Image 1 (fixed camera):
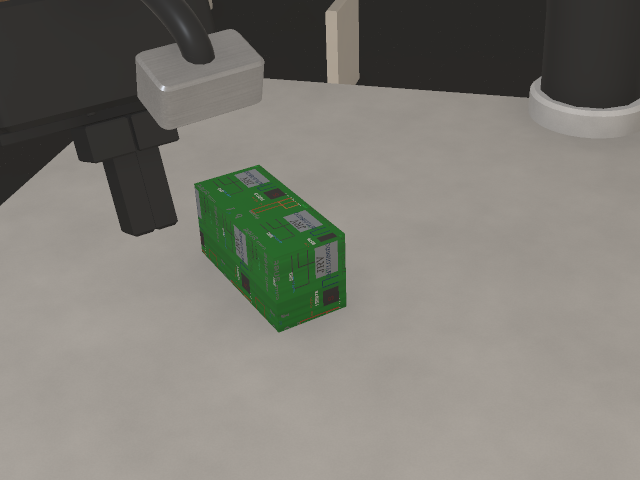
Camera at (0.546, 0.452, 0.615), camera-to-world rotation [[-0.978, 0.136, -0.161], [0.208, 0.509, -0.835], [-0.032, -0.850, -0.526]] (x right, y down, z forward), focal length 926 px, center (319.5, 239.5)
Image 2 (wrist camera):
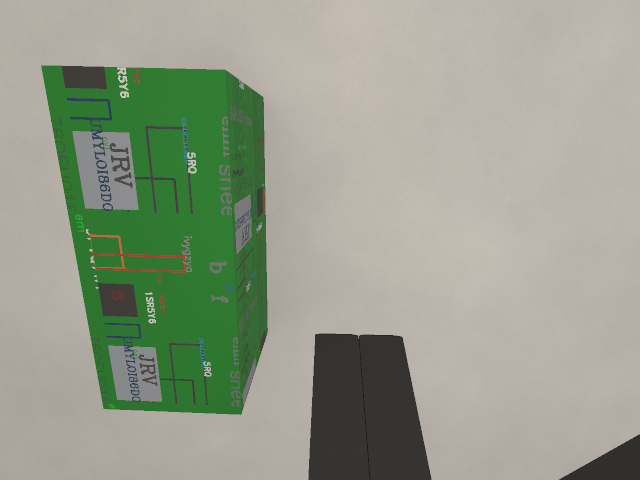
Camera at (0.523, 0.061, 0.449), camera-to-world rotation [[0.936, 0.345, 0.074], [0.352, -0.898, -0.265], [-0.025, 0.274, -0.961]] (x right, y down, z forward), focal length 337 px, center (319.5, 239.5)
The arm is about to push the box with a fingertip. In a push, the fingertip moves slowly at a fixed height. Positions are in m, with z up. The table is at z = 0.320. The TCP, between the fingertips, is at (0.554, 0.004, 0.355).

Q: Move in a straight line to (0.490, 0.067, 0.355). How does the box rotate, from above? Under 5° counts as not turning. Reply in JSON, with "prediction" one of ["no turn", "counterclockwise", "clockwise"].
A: {"prediction": "counterclockwise"}

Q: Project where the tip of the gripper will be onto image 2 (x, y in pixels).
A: (215, 69)

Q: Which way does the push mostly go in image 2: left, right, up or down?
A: up

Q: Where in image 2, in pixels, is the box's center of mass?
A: (189, 240)

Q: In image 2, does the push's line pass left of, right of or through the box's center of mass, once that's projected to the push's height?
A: Right of it

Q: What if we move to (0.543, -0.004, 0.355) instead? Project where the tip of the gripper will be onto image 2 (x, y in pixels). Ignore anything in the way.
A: (313, 362)

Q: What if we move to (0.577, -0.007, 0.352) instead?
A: (404, 393)
